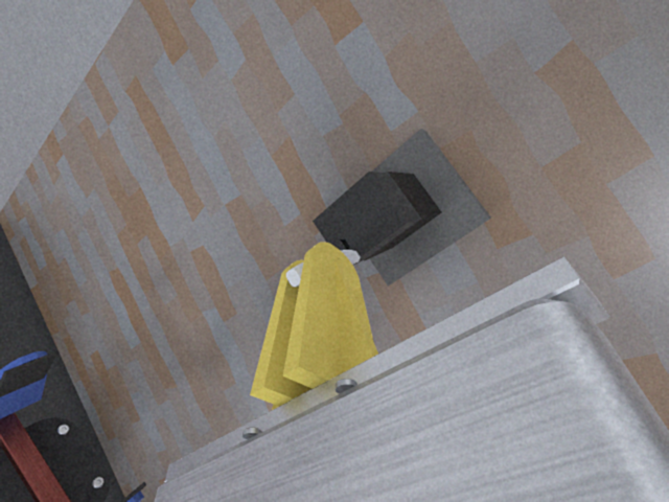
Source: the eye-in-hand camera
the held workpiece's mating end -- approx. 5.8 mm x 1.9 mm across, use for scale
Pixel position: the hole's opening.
(345, 244)
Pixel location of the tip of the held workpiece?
(356, 255)
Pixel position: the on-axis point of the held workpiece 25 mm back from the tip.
(333, 263)
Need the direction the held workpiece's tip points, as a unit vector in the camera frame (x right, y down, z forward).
[0.40, -0.12, 0.91]
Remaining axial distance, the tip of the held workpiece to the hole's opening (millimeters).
2.7 mm
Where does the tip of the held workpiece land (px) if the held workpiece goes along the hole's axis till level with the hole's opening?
(358, 254)
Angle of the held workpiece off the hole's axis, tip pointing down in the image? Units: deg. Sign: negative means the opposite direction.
1
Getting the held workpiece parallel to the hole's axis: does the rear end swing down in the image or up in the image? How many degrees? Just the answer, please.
1 deg down
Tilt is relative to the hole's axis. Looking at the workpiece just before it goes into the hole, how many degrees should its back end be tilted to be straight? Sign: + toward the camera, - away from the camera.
-4°
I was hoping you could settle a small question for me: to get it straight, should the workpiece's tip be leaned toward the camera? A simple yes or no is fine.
Yes
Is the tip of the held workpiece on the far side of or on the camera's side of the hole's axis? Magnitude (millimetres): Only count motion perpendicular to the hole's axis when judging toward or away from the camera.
4.7 mm to the camera's side
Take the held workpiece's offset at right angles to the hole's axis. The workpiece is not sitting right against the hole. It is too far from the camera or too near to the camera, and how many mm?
Too near to the camera, by 4.7 mm.
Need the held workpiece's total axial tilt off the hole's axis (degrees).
4
